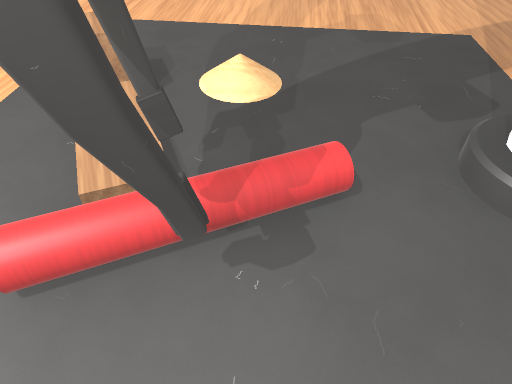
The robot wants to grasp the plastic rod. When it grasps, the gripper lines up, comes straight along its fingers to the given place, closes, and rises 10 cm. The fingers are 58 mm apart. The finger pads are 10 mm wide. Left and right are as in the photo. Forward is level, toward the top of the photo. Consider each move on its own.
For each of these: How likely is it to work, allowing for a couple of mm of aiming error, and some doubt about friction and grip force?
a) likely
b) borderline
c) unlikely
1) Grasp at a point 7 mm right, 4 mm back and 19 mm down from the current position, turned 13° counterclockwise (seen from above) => b
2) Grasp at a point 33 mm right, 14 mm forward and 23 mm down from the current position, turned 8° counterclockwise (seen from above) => a
